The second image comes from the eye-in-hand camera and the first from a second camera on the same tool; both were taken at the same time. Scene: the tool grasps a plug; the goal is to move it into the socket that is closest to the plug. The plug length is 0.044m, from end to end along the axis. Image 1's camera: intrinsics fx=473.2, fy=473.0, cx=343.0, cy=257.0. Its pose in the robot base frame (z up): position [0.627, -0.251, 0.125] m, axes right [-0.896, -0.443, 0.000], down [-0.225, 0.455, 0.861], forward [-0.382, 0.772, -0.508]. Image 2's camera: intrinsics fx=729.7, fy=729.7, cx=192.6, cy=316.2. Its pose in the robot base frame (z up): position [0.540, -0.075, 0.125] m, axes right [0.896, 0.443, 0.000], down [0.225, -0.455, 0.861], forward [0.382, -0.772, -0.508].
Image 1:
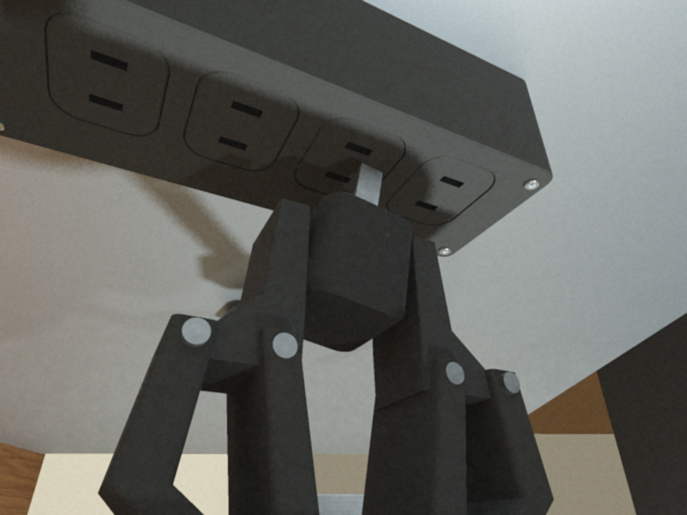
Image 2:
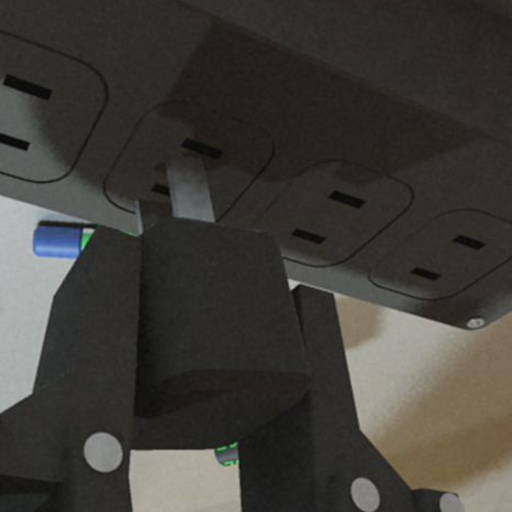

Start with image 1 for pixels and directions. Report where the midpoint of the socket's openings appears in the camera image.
[348, 163]
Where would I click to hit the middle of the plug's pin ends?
[359, 182]
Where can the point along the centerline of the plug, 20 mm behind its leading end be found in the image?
[349, 240]
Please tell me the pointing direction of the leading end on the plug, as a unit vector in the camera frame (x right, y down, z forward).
[0.15, -0.81, 0.56]
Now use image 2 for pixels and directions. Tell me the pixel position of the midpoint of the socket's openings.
[186, 171]
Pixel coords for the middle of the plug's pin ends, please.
[167, 180]
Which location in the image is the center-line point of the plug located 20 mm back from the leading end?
[184, 281]
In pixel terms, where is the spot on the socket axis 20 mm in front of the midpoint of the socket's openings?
[185, 264]
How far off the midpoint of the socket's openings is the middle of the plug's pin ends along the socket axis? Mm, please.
4.3 mm
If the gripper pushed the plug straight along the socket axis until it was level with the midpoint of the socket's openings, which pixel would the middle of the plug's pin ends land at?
[167, 161]
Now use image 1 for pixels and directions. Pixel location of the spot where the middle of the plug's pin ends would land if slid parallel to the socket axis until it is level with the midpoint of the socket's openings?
[359, 170]
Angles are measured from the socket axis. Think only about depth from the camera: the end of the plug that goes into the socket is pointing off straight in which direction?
Away from the camera
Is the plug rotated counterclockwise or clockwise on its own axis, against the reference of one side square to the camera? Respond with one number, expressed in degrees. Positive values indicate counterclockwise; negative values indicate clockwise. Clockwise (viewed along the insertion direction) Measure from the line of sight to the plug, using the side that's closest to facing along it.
-21
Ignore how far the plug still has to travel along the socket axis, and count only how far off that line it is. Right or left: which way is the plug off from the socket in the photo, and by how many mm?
Right, 3.1 mm
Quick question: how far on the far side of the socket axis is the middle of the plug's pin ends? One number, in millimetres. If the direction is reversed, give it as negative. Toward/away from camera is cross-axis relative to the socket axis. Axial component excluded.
+2.7
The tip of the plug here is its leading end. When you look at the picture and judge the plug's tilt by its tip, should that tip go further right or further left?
The tip should go further left.
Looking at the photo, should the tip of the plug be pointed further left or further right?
It should be pointed further left.
